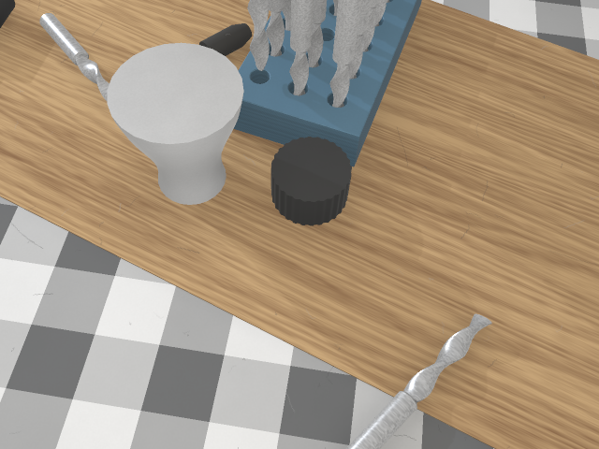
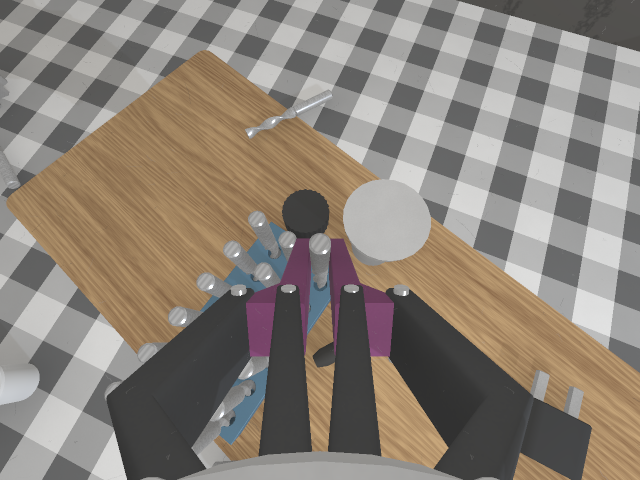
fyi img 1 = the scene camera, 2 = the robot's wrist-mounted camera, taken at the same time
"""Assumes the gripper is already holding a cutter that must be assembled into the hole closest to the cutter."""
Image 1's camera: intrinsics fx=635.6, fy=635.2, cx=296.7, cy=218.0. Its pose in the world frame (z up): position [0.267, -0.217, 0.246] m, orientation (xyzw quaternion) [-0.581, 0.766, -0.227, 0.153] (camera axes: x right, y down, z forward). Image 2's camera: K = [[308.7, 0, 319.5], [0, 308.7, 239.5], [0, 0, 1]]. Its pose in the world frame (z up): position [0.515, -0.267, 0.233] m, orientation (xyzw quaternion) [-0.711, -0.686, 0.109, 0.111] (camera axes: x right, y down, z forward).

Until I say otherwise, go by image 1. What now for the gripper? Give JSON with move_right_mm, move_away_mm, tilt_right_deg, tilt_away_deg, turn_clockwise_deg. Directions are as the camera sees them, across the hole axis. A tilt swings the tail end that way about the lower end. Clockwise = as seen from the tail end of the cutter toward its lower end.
{"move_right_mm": -0.1, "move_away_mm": 0.0, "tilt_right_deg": 0, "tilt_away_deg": 0, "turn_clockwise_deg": 0}
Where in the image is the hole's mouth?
x=260, y=76
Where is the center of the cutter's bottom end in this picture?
x=259, y=64
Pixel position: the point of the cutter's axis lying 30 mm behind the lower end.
x=258, y=12
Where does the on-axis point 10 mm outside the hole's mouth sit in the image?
x=259, y=60
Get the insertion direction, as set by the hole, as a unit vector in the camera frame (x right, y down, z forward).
[-0.03, 0.53, 0.85]
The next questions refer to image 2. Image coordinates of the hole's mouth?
x=320, y=283
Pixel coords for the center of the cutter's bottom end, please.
x=320, y=281
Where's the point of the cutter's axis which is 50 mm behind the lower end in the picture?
x=320, y=263
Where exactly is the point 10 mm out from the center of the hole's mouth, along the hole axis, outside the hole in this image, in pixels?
x=320, y=281
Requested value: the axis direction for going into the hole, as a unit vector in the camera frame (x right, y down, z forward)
[0.00, 0.31, 0.95]
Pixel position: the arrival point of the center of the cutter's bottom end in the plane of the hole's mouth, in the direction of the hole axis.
x=320, y=283
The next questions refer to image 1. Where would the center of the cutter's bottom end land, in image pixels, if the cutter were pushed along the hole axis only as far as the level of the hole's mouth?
x=260, y=76
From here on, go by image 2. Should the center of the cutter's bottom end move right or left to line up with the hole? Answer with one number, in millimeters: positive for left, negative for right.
-0.1
